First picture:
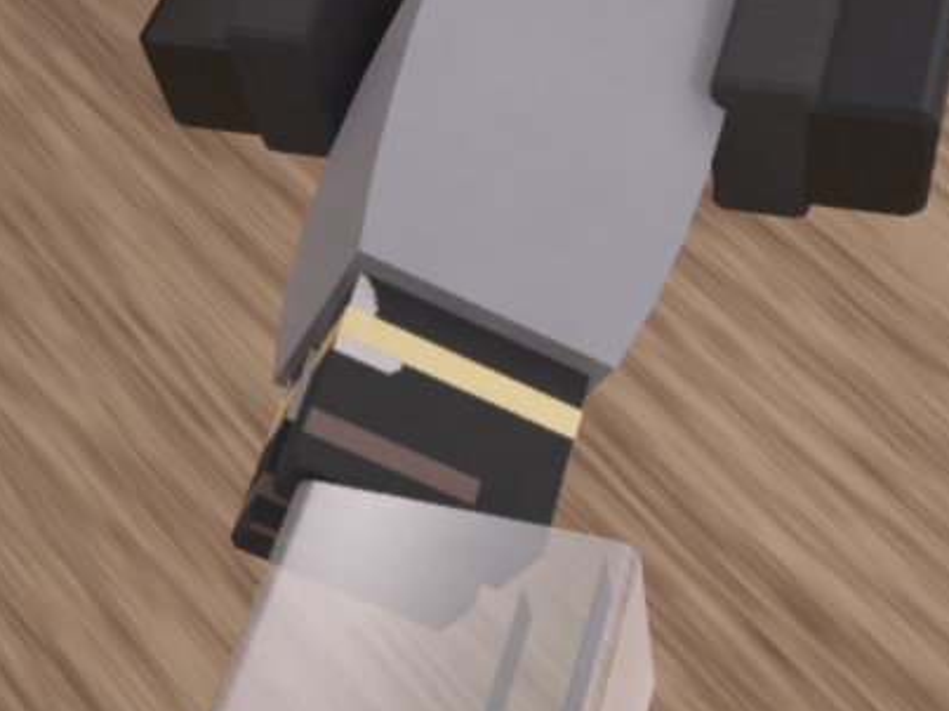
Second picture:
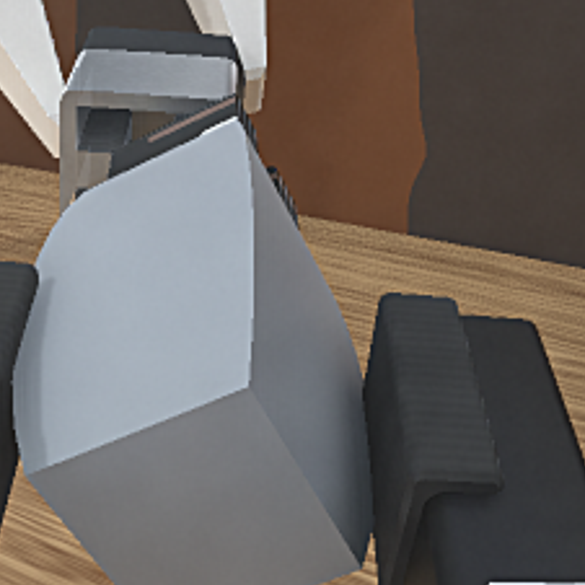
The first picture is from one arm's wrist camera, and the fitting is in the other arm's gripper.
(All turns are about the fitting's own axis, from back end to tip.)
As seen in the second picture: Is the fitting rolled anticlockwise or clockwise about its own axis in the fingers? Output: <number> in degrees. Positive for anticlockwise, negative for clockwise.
31
